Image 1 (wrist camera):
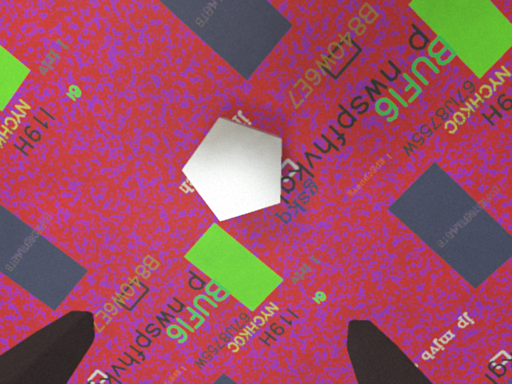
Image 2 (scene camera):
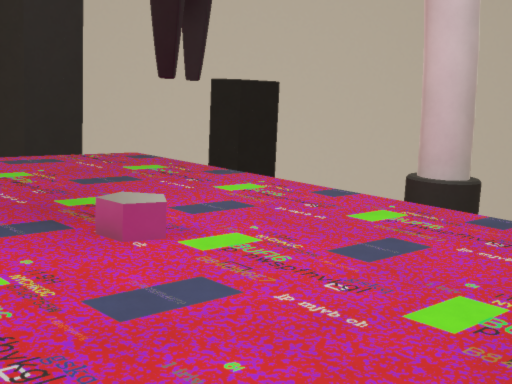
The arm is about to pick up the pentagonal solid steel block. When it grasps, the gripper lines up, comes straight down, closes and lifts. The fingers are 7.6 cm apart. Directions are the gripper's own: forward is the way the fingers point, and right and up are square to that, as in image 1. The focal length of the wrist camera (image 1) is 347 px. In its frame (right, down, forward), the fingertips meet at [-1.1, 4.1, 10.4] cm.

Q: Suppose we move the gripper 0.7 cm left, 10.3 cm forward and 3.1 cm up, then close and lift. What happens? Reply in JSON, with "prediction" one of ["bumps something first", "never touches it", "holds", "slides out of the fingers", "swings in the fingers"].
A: {"prediction": "holds"}
